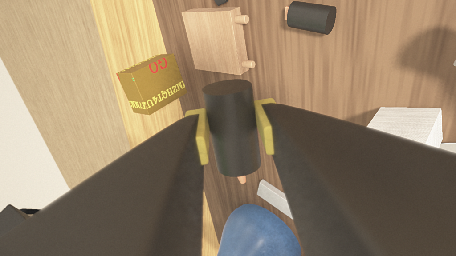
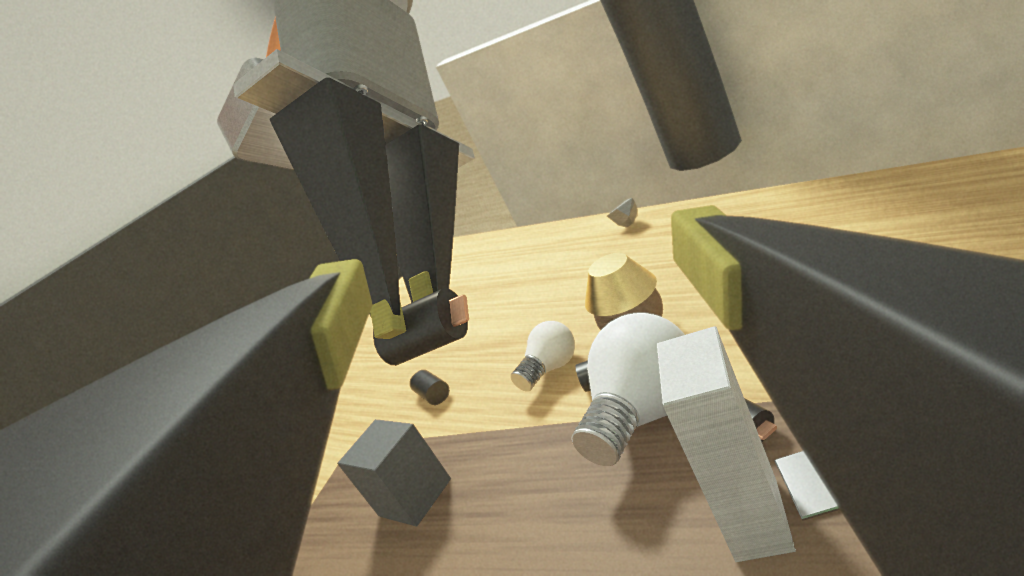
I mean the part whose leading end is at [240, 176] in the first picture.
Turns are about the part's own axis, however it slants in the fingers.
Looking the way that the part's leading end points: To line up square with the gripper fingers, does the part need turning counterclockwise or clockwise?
clockwise
